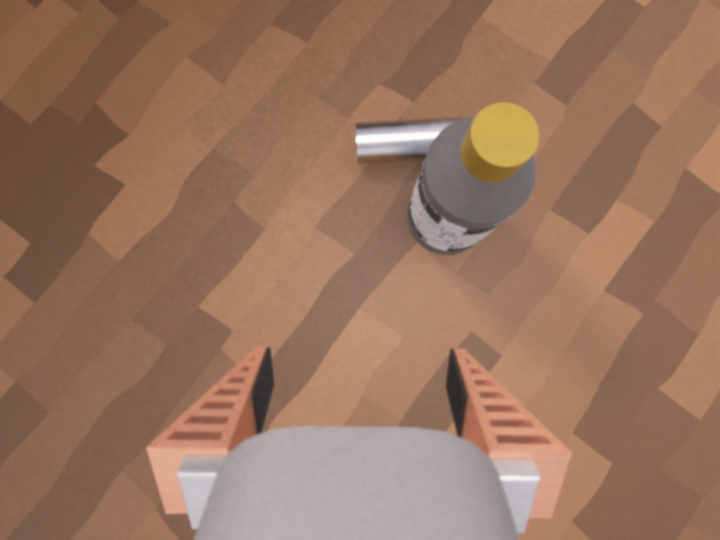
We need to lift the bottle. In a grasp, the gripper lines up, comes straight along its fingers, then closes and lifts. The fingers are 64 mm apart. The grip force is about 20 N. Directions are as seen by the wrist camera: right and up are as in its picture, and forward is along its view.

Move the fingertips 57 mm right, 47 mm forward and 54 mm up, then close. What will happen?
The fingers miss it, and close on air.

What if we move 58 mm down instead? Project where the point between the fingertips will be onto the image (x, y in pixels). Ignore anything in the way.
(360, 524)

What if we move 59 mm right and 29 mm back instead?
(558, 388)

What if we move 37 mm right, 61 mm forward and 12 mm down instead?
(432, 364)

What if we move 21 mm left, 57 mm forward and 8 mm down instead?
(317, 357)

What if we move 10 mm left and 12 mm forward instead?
(335, 360)

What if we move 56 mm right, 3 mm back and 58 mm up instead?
(517, 207)

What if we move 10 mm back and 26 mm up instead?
(360, 297)
